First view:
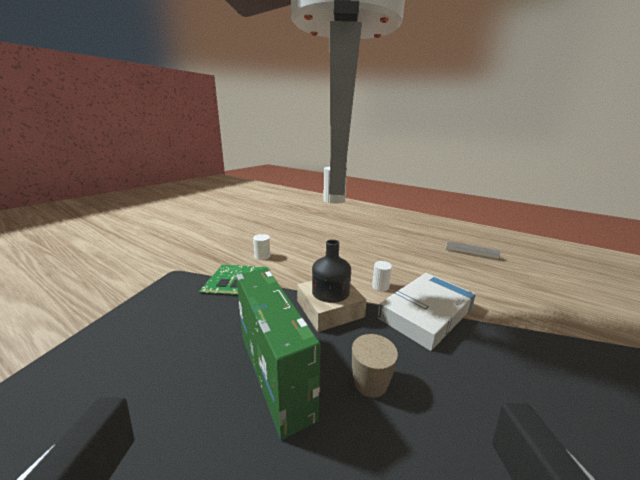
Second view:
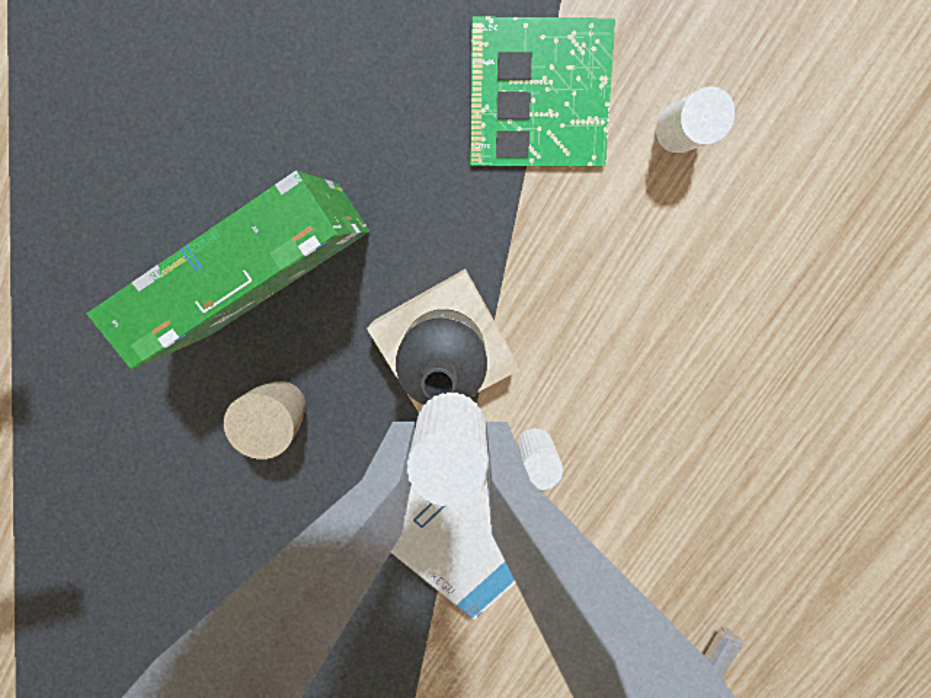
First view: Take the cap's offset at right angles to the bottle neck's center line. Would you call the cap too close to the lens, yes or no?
No
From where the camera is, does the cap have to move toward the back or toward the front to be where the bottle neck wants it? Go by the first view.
front
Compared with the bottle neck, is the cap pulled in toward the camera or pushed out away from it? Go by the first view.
Pushed out
